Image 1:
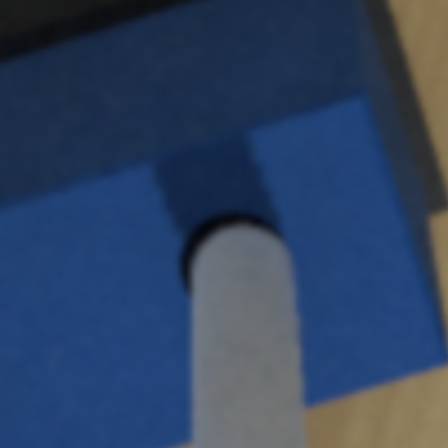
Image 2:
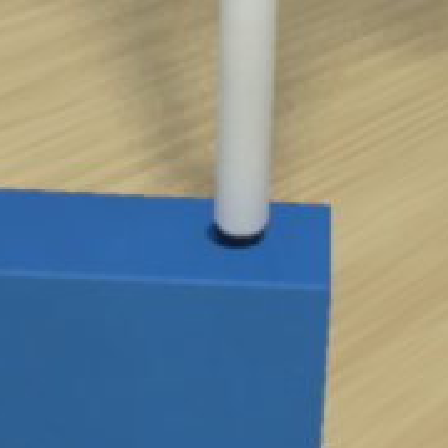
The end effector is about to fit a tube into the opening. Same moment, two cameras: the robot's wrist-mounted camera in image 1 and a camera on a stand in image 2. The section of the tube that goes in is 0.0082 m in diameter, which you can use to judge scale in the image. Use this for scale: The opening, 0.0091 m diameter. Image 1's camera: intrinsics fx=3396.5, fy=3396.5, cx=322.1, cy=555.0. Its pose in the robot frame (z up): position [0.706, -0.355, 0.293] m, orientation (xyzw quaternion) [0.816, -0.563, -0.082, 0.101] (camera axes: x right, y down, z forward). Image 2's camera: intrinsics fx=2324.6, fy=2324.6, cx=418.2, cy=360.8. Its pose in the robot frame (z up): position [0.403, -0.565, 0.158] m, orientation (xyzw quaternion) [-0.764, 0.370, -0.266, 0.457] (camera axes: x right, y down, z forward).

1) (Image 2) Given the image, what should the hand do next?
Tilt the tube's rear end 3 deg to the far side, pivoting on its leading end. Move the tube 1 mm left. Then guide it straight in.
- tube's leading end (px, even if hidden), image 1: [243, 269]
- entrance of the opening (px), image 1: [234, 264]
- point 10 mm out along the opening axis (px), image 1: [234, 302]
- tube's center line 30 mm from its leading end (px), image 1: [248, 414]
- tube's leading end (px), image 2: [241, 221]
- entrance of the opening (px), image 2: [235, 233]
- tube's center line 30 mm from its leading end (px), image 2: [246, 48]
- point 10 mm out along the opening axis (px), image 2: [237, 176]
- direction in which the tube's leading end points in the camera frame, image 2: [-0.07, 0.79, 0.61]
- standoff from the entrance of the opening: 2 mm
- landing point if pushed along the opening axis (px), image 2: [240, 233]
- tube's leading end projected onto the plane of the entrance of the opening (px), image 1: [243, 262]
